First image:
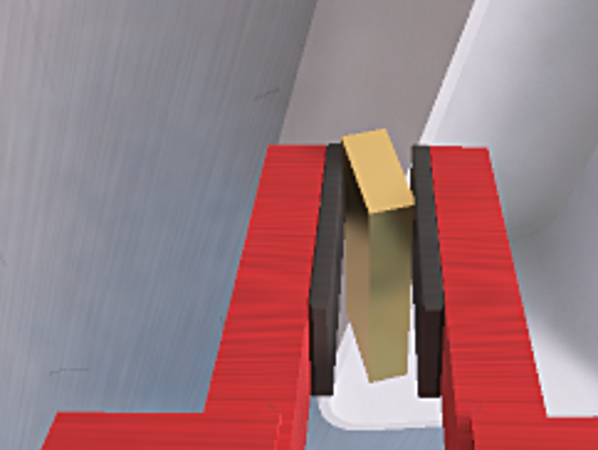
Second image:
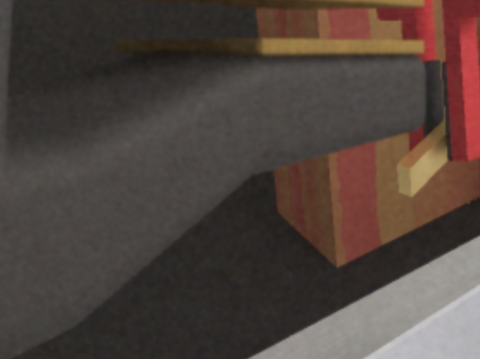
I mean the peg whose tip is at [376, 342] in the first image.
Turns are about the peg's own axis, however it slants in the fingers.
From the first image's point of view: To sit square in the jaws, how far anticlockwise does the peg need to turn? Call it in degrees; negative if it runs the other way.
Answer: -16
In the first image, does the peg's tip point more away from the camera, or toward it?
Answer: away
